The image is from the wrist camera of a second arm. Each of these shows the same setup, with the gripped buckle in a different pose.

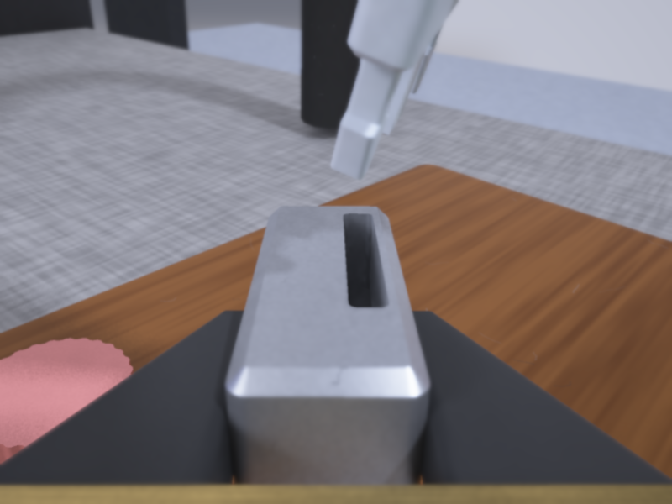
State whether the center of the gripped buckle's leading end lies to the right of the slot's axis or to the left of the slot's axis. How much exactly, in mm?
Right, 2.1 mm
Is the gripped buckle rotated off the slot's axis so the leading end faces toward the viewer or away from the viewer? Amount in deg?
Away, 19 degrees
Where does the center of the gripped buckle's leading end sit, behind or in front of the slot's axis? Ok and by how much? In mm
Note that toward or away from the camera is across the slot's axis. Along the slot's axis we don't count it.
In front, 1.5 mm
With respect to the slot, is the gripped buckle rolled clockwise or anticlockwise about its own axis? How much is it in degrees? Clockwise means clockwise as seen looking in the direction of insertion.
Clockwise, 19 degrees
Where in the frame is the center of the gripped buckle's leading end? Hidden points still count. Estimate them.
[380, 121]

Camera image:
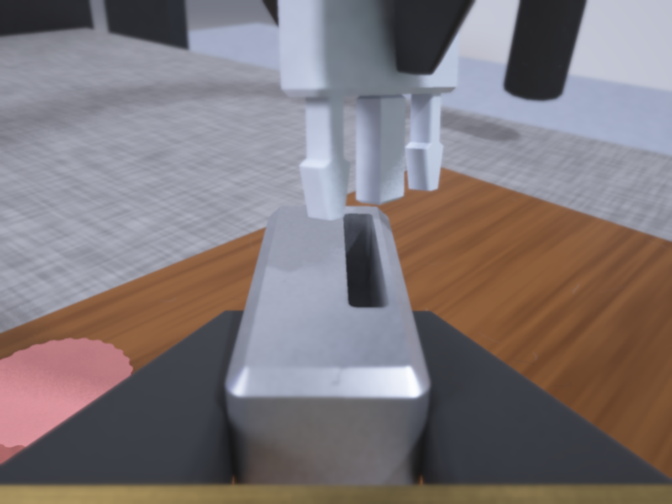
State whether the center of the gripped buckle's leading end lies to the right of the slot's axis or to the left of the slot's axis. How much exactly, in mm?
Right, 2.6 mm
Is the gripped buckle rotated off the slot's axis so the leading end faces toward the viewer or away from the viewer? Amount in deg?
Toward, 9 degrees
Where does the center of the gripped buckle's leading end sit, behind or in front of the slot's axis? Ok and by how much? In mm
Behind, 0.5 mm
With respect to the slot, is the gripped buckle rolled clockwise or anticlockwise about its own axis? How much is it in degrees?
Clockwise, 38 degrees
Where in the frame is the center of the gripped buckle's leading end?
[380, 200]

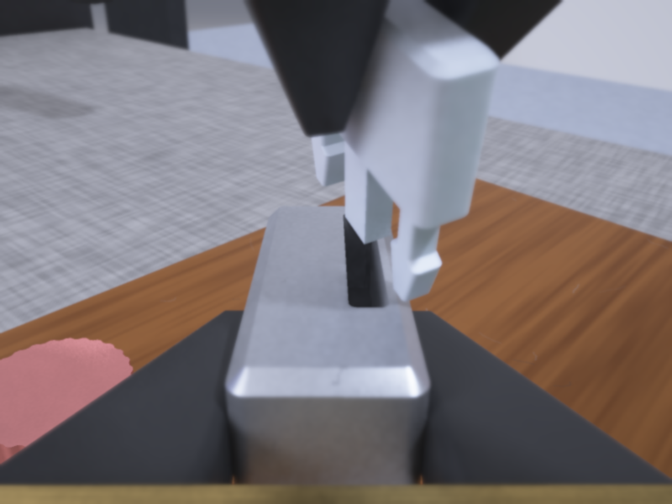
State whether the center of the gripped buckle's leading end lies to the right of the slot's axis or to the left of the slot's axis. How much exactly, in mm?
Right, 0.7 mm
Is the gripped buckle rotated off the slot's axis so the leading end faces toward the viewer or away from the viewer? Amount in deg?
Away, 21 degrees
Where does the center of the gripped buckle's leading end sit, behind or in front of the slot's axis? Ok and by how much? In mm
In front, 2.8 mm
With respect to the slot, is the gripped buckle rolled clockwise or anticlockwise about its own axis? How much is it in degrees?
Anticlockwise, 24 degrees
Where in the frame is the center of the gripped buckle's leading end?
[367, 227]

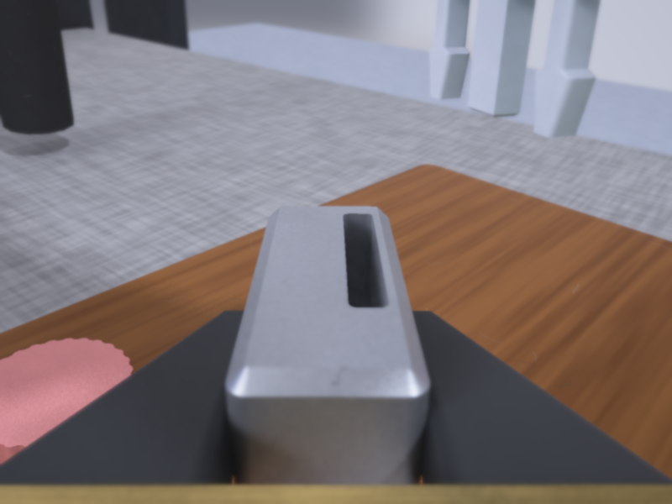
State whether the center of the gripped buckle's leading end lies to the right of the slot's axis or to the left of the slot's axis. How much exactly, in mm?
Right, 18.4 mm
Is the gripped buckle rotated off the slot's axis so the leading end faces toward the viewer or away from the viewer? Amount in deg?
0 degrees
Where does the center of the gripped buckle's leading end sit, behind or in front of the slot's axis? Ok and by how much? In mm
Behind, 3.1 mm
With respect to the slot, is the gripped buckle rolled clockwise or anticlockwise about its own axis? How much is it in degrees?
Anticlockwise, 20 degrees
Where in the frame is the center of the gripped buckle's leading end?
[492, 112]

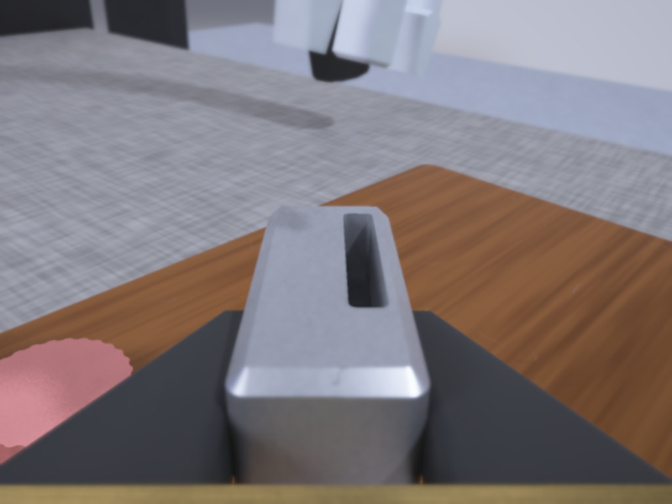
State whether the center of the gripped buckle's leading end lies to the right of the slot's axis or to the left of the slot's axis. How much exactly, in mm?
Left, 0.8 mm
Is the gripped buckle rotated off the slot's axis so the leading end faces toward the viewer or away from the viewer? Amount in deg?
Toward, 7 degrees
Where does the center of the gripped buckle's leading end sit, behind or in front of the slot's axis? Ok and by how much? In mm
In front, 15.8 mm
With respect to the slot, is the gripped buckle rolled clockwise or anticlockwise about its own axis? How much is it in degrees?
Clockwise, 30 degrees
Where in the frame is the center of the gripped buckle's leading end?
[361, 62]

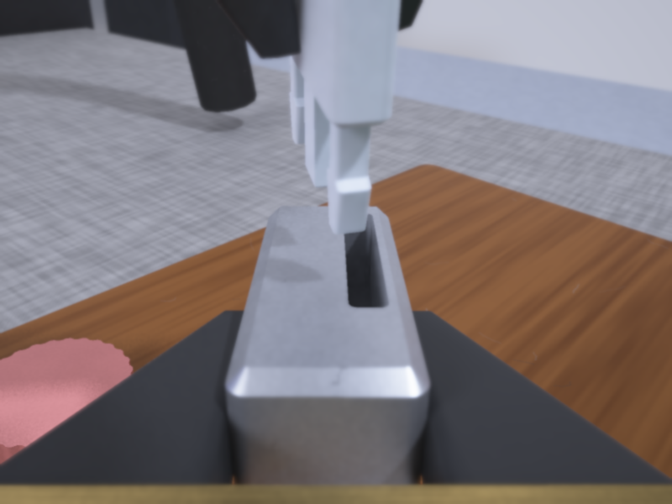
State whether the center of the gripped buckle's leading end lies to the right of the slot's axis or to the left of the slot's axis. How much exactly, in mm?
Left, 6.3 mm
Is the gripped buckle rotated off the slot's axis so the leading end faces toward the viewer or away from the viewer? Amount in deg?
Away, 11 degrees
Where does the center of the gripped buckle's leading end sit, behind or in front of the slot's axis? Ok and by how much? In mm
In front, 0.8 mm
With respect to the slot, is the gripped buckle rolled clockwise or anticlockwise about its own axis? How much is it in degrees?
Anticlockwise, 14 degrees
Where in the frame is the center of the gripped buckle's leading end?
[324, 177]

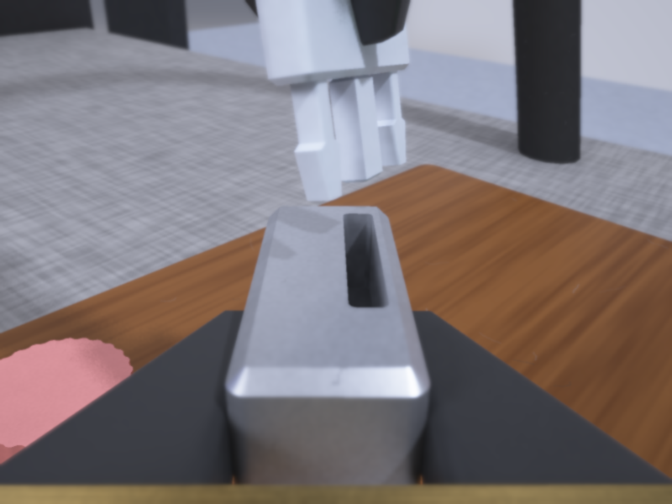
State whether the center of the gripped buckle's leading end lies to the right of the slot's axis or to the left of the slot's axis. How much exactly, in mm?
Left, 0.3 mm
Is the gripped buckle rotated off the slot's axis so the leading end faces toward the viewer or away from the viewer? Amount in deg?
Toward, 8 degrees
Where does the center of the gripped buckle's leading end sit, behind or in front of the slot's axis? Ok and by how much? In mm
Behind, 5.3 mm
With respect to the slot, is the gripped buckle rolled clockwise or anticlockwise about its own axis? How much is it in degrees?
Clockwise, 26 degrees
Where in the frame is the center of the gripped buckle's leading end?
[362, 178]

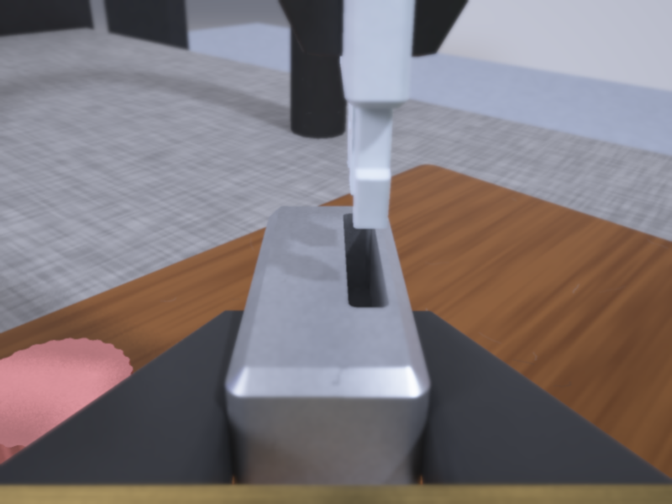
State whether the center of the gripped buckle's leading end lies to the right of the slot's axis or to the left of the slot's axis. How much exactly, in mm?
0.0 mm
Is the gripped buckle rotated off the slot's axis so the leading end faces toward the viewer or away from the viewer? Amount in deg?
0 degrees
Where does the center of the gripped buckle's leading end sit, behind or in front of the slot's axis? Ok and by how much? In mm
0.0 mm
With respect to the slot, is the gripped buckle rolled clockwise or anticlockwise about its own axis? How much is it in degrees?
0 degrees
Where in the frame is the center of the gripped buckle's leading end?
[364, 190]
